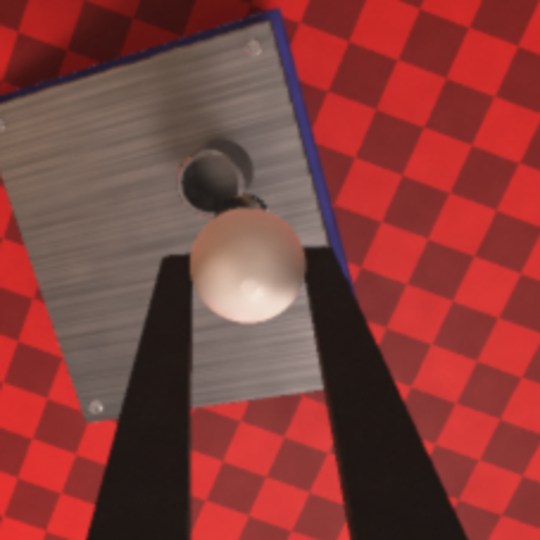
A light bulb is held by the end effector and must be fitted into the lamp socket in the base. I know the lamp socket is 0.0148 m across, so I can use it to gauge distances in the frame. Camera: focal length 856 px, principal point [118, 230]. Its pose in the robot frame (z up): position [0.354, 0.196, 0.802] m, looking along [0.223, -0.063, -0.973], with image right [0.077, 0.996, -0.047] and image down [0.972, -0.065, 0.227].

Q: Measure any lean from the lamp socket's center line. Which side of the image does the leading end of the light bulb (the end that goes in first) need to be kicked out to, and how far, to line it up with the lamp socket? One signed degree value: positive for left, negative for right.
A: -12°

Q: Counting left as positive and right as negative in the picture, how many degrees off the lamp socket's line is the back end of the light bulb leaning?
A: -12°

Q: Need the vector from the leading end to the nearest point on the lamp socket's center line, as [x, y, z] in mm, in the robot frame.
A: [-4.9, -10.6, -2.6]

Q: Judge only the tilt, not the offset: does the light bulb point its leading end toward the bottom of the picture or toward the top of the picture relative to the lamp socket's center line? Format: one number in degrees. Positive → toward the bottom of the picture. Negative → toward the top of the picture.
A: -1

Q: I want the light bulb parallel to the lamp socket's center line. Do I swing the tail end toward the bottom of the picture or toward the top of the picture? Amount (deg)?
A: 1° up

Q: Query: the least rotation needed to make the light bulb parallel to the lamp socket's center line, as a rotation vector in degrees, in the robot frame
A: [12, -2, -1]

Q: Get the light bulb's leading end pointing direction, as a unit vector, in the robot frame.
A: [-0.10, 0.07, -0.99]

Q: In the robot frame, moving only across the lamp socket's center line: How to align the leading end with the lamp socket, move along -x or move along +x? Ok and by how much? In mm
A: 4.9 mm -x

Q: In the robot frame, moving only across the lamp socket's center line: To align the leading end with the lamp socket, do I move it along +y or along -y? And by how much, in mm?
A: 10.6 mm -y

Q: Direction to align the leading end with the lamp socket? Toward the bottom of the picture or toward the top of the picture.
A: Up

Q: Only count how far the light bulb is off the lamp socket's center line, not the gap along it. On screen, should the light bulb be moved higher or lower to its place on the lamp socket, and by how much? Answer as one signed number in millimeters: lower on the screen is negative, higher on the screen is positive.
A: +3.8 mm
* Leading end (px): [242, 220]
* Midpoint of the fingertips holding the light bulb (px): [246, 257]
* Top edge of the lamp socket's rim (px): [210, 156]
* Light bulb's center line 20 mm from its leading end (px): [245, 249]
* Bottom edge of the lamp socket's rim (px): [208, 212]
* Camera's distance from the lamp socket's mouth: 22.0 cm
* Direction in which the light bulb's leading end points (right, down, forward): [0.10, -0.33, 0.94]
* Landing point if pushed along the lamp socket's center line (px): [253, 202]
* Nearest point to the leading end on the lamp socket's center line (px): [195, 200]
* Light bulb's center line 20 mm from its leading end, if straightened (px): [226, 246]
